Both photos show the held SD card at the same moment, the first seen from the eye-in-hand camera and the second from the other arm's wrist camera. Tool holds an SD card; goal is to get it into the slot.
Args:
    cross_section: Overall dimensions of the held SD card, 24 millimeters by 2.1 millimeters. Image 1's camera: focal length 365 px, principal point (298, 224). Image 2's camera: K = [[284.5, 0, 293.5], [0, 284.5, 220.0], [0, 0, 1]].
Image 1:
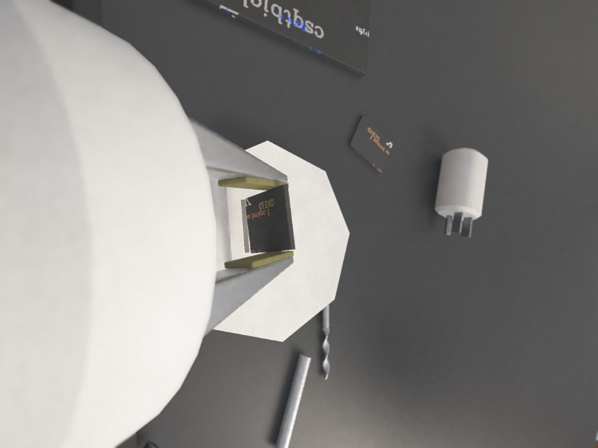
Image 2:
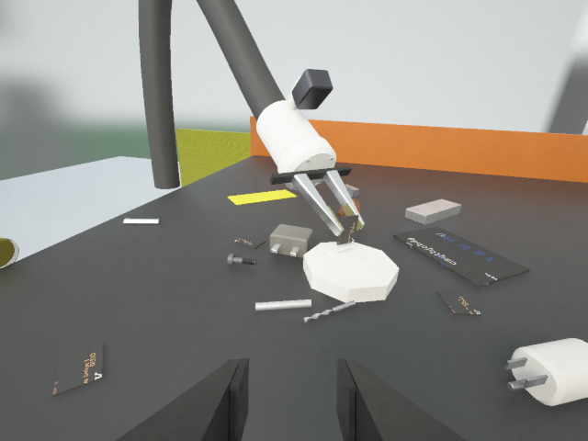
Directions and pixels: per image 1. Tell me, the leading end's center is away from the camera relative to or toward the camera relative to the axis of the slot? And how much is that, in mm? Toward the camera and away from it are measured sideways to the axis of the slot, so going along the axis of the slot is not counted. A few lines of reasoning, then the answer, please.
Image 1: leading end at (249, 225), slot at (245, 226)
Image 2: leading end at (345, 243), slot at (345, 250)
Let g be the gap along the axis, d the offset away from image 1's camera, and s the offset downward in image 1
s ≈ 0.1 mm
In image 1 it looks 1.9 mm out along the axis: 0.45 g + 0.89 d = 1.9
In image 2 it looks 7.5 mm out along the axis: 0.89 g - 0.33 d - 0.32 s = 7.5
Solving: g = 7.8 mm, d = -1.8 mm
So: 1.8 mm toward

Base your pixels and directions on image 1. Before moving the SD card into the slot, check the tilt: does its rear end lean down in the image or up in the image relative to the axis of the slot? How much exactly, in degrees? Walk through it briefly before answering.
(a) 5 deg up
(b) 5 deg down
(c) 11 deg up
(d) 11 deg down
Leading end at (249, 225)
30 mm back along its center line: (286, 217)
If it were straight, that would be at (287, 223)
The difference has a component of 6.4 px up in the image
At about 2.72 px/mm, that's 6.4 / 2.72 = 2.4 mm
Its rear end leans asin(2.4 / 30) = 5° that way, so its leading end points down in the image
So: a

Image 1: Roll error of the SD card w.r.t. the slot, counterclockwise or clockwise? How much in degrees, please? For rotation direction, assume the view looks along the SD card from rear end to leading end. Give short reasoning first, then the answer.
Across its leading end, its midline runs from (246, 198) to (252, 253)
Matched to the slot, that would run from (246, 198) to (252, 253)
So it's rolled about 0°
So: 0 deg
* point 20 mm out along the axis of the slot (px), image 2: (347, 234)
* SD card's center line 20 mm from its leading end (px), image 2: (348, 226)
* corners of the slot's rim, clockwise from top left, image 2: (336, 252), (352, 247), (354, 248), (337, 253)
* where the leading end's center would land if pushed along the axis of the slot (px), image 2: (344, 249)
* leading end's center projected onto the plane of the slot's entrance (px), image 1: (241, 226)
